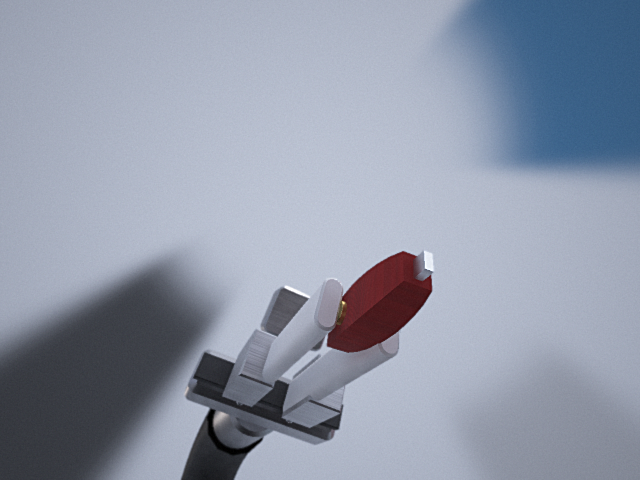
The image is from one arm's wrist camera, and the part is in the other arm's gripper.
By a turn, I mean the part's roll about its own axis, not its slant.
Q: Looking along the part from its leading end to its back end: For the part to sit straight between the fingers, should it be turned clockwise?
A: Yes
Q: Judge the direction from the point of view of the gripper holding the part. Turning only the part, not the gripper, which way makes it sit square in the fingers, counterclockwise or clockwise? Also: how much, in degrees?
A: 6 deg counterclockwise
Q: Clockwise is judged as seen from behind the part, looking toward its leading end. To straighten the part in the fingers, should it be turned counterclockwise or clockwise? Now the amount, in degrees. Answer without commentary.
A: 6 deg counterclockwise
